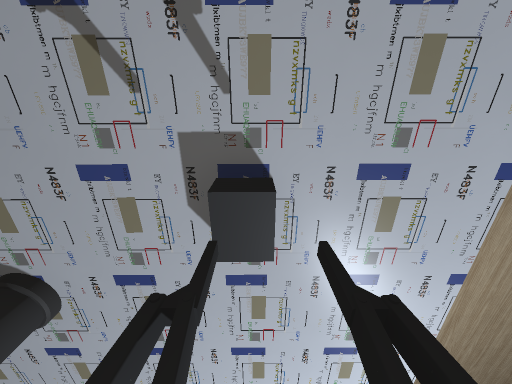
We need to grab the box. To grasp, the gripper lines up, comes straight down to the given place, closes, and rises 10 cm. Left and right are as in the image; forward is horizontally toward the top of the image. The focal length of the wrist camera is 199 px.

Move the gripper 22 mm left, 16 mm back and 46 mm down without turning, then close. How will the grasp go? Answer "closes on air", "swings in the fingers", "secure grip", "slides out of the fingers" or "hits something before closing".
closes on air

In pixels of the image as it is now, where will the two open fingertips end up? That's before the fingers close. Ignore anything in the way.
(204, 231) and (279, 232)

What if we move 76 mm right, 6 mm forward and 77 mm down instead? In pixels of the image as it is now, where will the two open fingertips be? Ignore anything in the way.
(302, 197) and (368, 198)

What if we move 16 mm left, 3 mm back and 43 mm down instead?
(208, 221) and (286, 222)

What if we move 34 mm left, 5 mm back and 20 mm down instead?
(180, 236) and (268, 237)

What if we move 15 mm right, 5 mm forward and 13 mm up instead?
(237, 254) and (348, 255)

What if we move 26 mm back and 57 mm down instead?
(229, 234) and (298, 234)

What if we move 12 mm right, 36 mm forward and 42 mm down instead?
(238, 180) and (322, 181)
